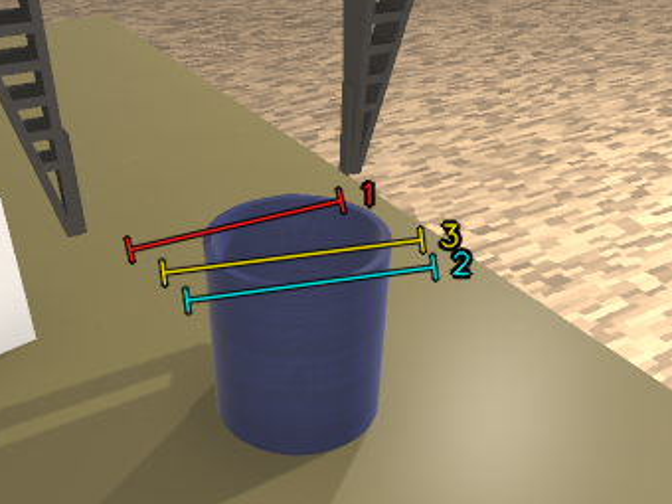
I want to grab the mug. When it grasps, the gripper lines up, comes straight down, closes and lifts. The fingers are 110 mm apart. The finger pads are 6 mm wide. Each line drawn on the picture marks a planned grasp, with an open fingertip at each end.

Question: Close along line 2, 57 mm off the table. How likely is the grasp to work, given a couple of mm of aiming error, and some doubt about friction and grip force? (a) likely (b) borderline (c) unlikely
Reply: a
